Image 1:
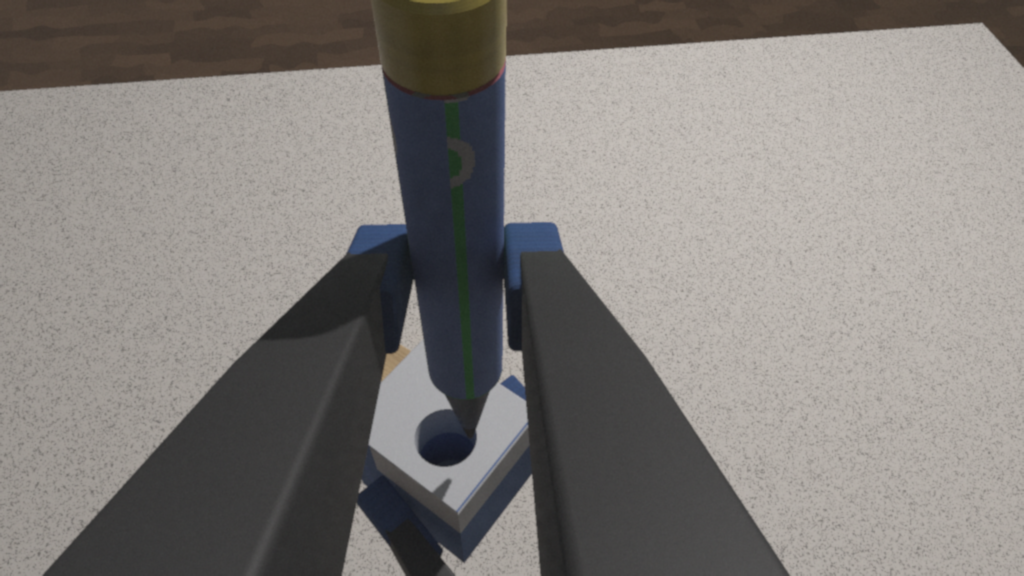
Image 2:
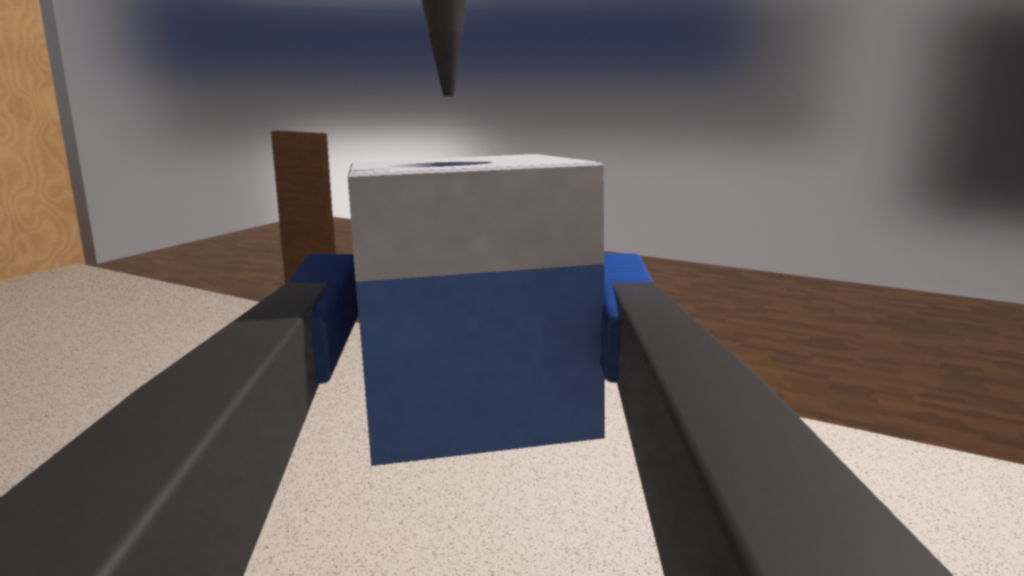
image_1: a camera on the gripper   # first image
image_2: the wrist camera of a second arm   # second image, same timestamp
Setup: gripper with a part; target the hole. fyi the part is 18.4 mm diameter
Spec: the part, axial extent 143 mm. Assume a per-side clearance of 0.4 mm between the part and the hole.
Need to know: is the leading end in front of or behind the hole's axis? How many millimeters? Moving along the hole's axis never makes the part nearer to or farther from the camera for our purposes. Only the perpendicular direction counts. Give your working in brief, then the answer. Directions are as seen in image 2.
Image 2: leading end at (448, 96), hole at (440, 164)
Image 1: leading end at (470, 435), hole at (445, 437)
Let g be the gap along the axis, d the offset away from image 2's camera, and s the offset to the right in image 2
s ≈ 2.0 mm
In image 2 it looks 11.1 mm out along the axis: 1.0 g + 0.05 d = 11.1
In image 1 it looks -0.6 mm out along the axis: 0.42 g + 0.72 d + 0.55 s = -0.6
Solving: g = 11.6 mm, d = -9.1 mm
Answer: in front, 9.1 mm
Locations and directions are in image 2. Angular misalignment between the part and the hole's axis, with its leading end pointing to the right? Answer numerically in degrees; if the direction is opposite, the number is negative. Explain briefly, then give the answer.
Leading end at (448, 96)
10 mm back along its center line: (445, 33)
If it were straight, that would be at (445, 33)
The difference has a component of 0.0 px to the right
At about 6.12 px/mm, that's 0.0 / 6.12 = 0.0 mm
Its back end leans asin(0.0 / 10) = 0° that way
Answer: 0
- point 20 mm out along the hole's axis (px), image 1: (441, 407)
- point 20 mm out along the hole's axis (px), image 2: (434, 49)
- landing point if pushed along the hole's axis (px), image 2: (452, 166)
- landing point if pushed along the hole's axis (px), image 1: (471, 451)
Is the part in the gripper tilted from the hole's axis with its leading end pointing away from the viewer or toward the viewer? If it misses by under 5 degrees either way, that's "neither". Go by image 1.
neither
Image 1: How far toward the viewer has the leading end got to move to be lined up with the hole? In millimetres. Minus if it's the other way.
-5.8
